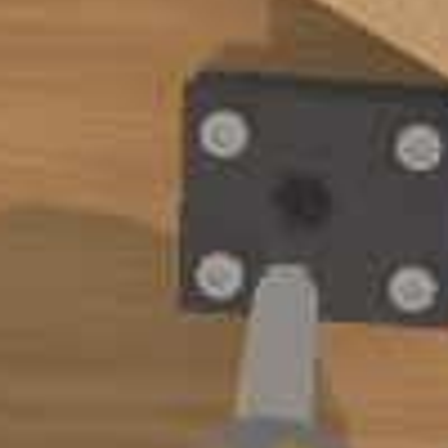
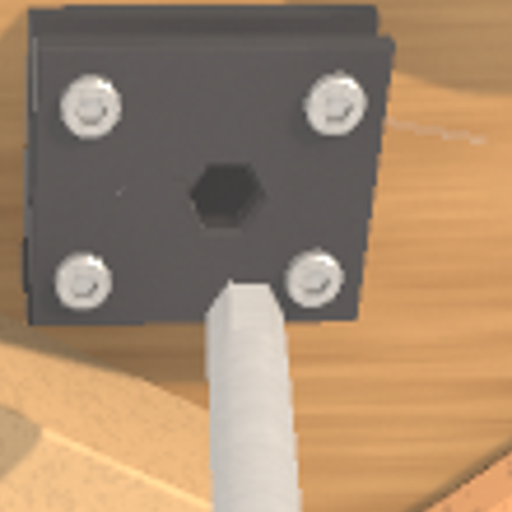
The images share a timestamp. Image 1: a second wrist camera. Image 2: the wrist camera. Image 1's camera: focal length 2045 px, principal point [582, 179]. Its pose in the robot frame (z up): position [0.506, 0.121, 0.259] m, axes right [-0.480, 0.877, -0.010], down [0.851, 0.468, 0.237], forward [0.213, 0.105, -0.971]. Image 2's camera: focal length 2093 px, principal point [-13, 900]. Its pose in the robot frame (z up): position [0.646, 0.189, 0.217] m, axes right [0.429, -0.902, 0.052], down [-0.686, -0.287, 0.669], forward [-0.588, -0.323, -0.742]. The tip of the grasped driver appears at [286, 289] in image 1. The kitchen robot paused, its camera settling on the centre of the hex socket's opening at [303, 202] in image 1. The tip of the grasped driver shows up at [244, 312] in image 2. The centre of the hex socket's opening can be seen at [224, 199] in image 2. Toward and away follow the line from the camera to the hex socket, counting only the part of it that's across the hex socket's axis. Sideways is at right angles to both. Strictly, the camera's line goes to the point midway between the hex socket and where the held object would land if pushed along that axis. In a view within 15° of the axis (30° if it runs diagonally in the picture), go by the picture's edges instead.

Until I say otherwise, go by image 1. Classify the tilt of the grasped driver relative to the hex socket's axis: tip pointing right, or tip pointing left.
left

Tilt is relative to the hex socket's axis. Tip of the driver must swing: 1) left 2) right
2

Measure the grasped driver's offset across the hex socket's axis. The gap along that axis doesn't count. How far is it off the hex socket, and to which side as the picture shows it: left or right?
3.1 mm to the right

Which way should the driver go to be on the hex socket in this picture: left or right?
left

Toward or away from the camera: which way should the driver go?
Toward the camera

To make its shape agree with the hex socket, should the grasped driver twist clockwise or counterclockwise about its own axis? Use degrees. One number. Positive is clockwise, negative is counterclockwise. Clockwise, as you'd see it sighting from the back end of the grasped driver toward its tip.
0.0
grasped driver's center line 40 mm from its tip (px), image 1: [273, 417]
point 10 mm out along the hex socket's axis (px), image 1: [292, 223]
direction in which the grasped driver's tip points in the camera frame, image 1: [-0.11, -0.24, 0.96]
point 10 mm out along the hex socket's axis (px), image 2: [238, 242]
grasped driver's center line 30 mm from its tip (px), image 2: [254, 483]
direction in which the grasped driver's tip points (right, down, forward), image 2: [0.07, -0.67, 0.74]
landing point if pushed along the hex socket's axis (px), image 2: [203, 178]
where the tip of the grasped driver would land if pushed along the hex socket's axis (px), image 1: [322, 221]

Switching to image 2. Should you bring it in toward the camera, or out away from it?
Out away from it

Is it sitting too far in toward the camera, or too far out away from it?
Too far in toward the camera

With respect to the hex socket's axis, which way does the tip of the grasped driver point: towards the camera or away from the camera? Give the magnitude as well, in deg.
away, 2.6°

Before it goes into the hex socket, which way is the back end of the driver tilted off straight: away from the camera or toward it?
The back end is tilted 2.6° toward the camera.
